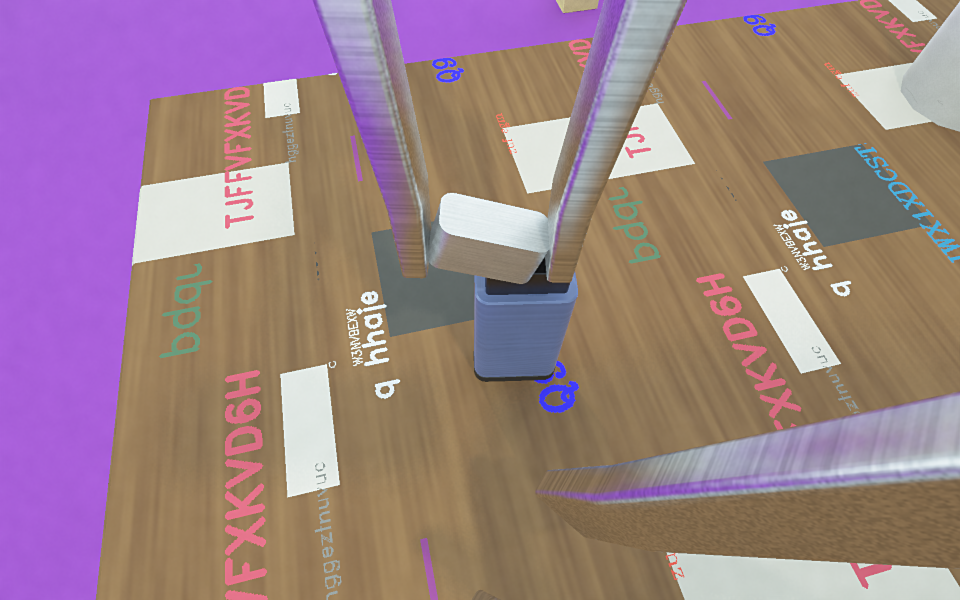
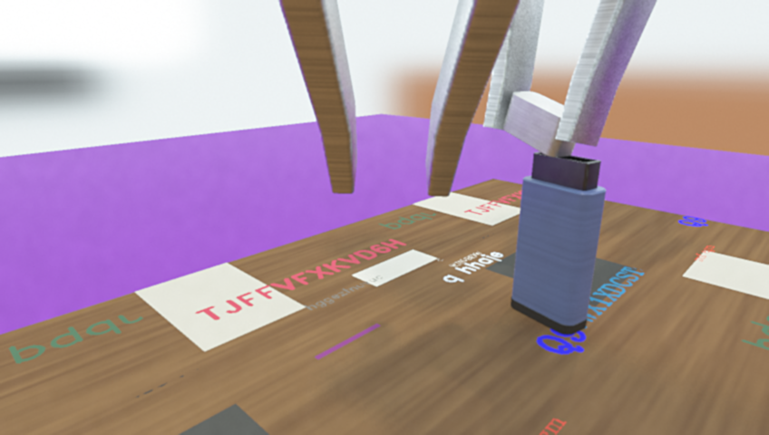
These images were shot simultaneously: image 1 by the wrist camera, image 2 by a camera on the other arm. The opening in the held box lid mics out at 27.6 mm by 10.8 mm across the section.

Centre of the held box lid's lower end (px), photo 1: (480, 256)
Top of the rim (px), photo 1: (529, 262)
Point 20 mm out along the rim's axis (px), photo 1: (535, 218)
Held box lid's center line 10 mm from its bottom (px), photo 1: (490, 236)
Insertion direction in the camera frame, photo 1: [-0.01, 0.52, 0.86]
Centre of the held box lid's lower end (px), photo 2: (535, 141)
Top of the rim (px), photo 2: (566, 156)
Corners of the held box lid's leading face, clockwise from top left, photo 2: (499, 127), (522, 125), (575, 155), (551, 158)
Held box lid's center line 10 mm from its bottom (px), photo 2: (543, 118)
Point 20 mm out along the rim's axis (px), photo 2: (572, 105)
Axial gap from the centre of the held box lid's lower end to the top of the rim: 0.43 cm
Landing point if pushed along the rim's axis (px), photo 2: (534, 151)
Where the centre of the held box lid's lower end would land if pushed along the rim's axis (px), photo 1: (479, 265)
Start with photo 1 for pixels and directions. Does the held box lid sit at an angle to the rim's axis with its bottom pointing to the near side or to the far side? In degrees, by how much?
2° to the near side
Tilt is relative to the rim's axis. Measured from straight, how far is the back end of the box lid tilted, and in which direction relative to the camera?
2°, away from the camera
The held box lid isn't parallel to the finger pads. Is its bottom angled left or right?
Left
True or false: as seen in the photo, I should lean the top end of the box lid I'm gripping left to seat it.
True
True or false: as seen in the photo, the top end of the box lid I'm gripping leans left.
False
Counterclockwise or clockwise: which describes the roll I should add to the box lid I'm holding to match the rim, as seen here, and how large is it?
Counterclockwise, 4°.
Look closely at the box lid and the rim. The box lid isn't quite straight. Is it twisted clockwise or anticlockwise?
clockwise
